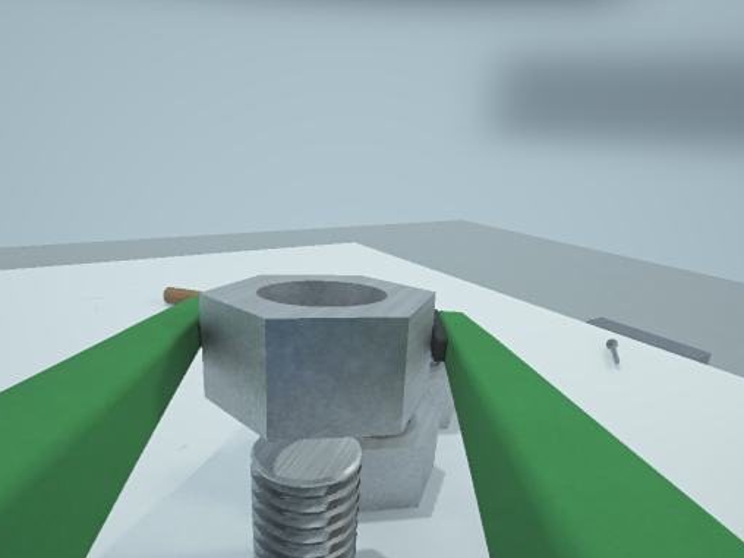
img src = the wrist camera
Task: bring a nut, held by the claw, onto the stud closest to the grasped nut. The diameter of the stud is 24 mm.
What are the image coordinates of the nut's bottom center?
(320, 394)
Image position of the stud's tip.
(306, 448)
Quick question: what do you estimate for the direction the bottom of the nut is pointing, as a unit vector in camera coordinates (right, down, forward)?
[-0.03, 0.95, 0.31]
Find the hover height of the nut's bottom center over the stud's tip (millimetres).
13 mm
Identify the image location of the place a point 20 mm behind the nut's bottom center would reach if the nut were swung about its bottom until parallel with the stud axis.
(323, 296)
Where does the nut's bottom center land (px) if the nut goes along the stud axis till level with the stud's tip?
(318, 450)
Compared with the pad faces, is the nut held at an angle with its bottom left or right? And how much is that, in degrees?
right, 1.4°
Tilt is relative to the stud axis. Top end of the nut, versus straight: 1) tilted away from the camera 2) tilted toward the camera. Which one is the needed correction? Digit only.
2
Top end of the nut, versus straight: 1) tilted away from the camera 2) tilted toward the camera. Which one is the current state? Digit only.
1
